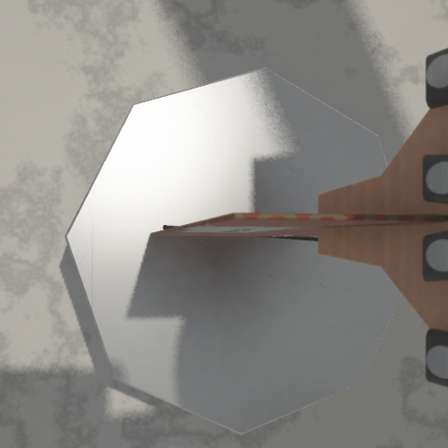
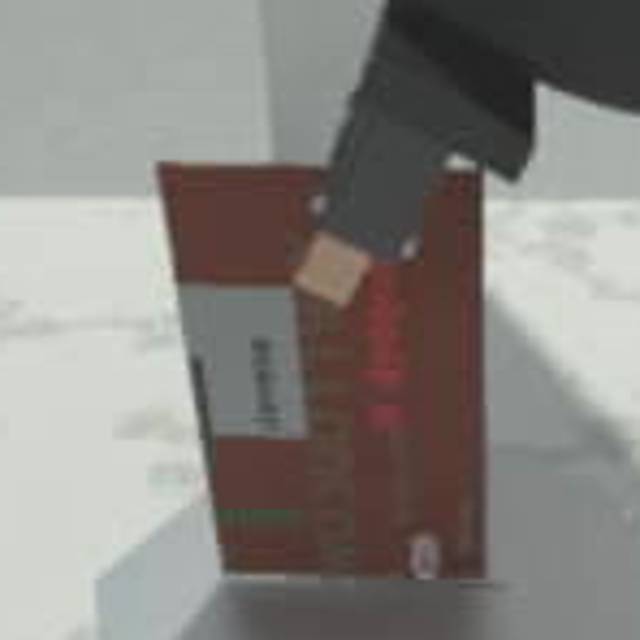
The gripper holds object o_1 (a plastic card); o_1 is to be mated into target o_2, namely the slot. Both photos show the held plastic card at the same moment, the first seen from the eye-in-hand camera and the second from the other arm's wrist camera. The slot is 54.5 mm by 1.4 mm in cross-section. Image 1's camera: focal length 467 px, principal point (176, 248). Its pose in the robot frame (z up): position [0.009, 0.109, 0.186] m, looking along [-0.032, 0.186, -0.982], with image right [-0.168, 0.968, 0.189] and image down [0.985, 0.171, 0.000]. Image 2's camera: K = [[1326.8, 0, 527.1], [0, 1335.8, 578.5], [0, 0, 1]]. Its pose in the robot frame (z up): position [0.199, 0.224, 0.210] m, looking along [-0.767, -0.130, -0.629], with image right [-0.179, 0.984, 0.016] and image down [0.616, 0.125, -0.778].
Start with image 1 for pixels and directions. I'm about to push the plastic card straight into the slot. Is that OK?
Not yet. Roll the plastic card 4° clockwise, as seen from its tail end. Move the plastic card 4.4 mm away from the camera. Then push it straight in.
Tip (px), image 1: (232, 234)
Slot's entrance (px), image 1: (243, 233)
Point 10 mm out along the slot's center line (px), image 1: (254, 232)
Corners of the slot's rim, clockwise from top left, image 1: (165, 225), (317, 237), (317, 241), (165, 229)
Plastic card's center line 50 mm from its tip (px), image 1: (300, 228)
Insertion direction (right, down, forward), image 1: [-0.19, 0.00, 0.98]
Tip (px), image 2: (354, 576)
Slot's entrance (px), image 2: (376, 579)
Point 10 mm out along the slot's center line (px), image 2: (373, 540)
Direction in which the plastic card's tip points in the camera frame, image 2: [-0.02, 0.78, 0.63]
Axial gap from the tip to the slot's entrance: 1.1 mm
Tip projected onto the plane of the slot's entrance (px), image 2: (354, 580)
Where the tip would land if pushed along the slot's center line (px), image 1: (231, 234)
